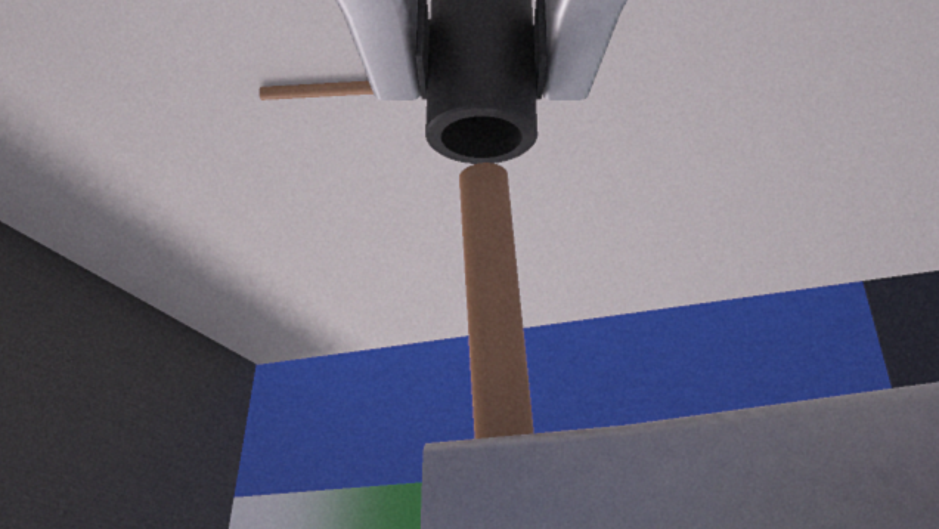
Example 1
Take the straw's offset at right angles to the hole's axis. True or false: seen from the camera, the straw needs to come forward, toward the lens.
True
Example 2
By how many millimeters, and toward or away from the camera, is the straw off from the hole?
2.1 mm away from the camera.
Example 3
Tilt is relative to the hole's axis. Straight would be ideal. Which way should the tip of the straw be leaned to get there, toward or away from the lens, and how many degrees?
Toward the lens, 3°
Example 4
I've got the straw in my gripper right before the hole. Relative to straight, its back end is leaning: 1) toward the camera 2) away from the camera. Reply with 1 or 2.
1
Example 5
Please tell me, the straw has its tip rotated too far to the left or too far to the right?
Too far to the left.
